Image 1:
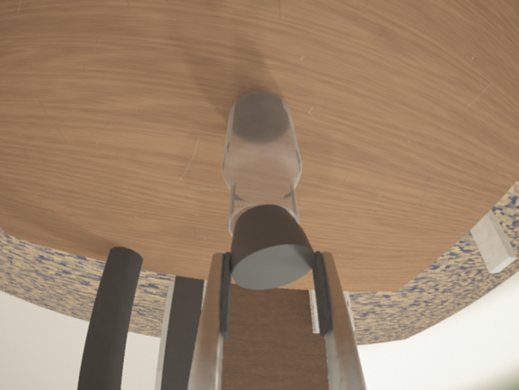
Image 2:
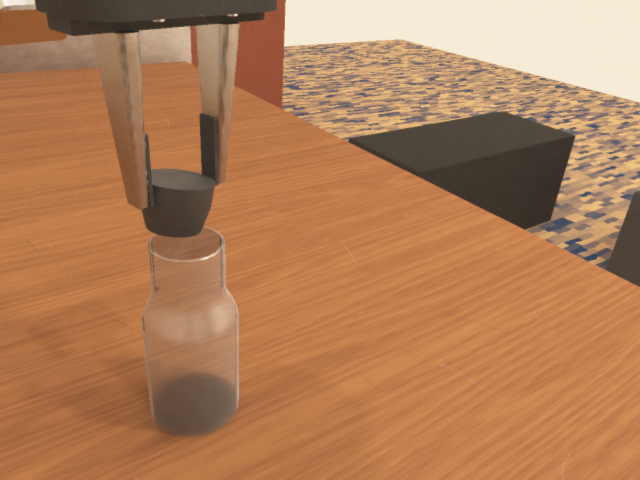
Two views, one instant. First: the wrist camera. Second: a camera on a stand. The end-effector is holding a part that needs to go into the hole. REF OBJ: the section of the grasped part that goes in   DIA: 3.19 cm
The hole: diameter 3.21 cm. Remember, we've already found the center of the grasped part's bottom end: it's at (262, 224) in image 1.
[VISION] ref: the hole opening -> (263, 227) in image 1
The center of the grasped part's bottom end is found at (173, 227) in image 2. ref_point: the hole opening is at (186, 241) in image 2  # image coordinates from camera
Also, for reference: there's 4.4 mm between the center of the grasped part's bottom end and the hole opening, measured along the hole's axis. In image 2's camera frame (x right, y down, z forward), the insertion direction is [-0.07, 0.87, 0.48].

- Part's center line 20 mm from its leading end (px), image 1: (273, 262)
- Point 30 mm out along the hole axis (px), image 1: (264, 285)
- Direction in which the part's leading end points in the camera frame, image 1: [-0.18, -0.70, 0.69]
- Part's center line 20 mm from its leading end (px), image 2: (177, 186)
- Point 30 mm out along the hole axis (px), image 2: (183, 181)
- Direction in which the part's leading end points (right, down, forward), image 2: [-0.16, 0.93, 0.34]
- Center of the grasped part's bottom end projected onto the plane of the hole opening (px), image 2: (174, 235)
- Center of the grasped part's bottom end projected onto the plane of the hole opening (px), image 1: (262, 216)

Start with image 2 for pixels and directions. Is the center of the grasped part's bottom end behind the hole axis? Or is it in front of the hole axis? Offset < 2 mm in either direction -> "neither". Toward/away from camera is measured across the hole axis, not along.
Behind

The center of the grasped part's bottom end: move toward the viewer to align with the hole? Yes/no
Yes

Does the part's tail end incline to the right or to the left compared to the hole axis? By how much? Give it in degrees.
Right, 8 degrees

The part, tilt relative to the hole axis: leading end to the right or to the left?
Left

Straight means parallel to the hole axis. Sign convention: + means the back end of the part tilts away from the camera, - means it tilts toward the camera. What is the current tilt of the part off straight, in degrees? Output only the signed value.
+7

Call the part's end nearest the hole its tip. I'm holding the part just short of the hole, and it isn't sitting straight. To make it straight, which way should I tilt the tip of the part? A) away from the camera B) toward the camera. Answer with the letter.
A
